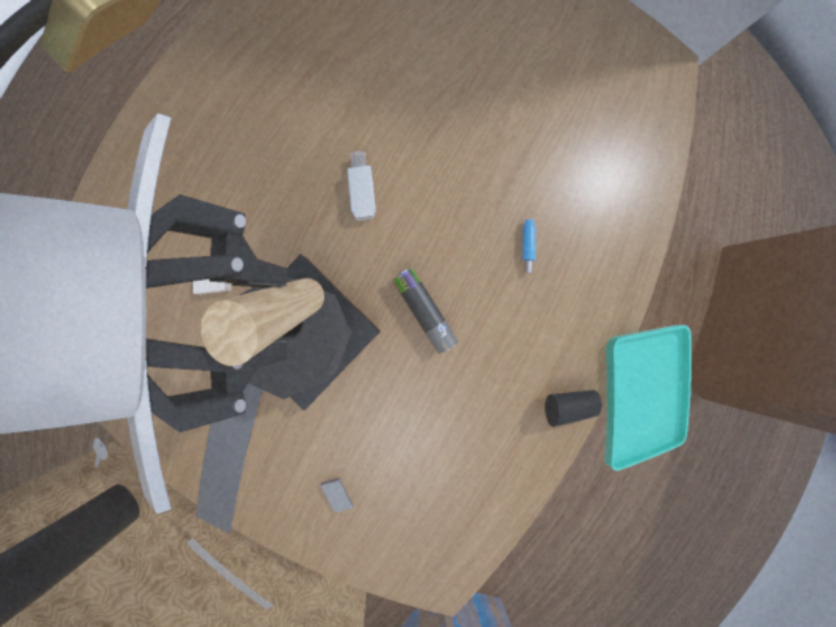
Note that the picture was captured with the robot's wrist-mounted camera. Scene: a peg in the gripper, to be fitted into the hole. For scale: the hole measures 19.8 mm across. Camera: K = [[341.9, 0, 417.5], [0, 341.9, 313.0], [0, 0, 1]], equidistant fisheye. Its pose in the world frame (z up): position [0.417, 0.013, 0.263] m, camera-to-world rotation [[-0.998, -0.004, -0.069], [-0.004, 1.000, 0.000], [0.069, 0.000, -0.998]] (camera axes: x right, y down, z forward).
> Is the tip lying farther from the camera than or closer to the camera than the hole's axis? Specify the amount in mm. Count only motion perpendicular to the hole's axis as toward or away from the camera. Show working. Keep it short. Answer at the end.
Tip at [306, 296], hole at [286, 320]
Gap along the axis ≈ 13.8 mm
Pushed straight in, it lands at [312, 297]
Its miss has a component of 25.7 px closer to the camera
Scale that way ≈ 1.62 px/mm
Offset = 25.7 / 1.62 = 15.9 mm
Answer: closer, 15.9 mm
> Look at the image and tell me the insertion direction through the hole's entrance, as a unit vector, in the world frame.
[0.00, 0.00, -1.00]
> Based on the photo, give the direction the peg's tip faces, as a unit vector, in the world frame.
[-0.01, -0.16, -0.99]
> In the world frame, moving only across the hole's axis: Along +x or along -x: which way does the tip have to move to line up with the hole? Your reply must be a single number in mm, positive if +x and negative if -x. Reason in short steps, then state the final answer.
Move down in the image ≈ 14.3 mm, along [0.04, 1.00, 0.00]
Move farther from the camera ≈ 15.9 mm, along [1.00, -0.04, 0.00]
x: 14.3 × 0.04 + 15.9 × 1.0 = 16.5 mm
Answer: 16.5
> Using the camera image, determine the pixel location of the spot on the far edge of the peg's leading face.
[290, 295]
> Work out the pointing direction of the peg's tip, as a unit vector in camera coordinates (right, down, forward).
[-0.06, -0.16, 0.98]
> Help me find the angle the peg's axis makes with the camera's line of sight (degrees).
17°
